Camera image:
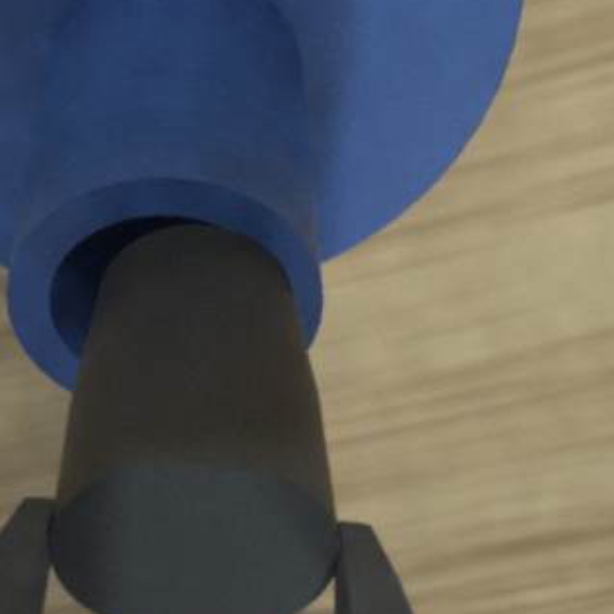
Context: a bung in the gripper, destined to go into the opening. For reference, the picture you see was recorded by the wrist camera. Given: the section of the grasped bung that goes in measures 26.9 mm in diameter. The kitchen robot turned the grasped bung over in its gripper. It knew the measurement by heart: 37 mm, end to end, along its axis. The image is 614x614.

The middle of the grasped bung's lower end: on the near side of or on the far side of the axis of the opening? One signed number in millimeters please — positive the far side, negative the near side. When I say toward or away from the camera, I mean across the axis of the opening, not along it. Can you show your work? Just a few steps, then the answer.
Leading end at [195, 301], opening at [164, 307]
Gap along the axis ≈ 0.2 mm
Pushed straight in, it lands at [195, 300]
Its miss has a component of 7.9 px to the near side
Scale that way ≈ 6.44 px/mm
Offset = 7.9 / 6.44 = 1.2 mm
So: -1.2

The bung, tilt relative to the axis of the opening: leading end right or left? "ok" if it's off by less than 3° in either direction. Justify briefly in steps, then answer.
Leading end at [195, 301]
30 mm back along its center line: [194, 497]
If it were straight, that would be at [193, 497]
The difference has a component of 0.4 px right
At about 9.88 px/mm, that's 0.4 / 9.88 = 0.0 mm
Its back end leans asin(0.0 / 30) = 0° that way
So: ok

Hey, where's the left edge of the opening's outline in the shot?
[49, 305]

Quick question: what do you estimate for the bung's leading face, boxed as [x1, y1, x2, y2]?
[99, 224, 291, 370]

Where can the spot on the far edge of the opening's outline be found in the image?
[163, 389]

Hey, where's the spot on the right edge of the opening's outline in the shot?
[279, 309]

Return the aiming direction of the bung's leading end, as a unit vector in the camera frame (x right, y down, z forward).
[0.03, -0.72, 0.69]

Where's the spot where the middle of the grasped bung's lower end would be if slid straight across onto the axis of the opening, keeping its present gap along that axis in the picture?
[164, 308]
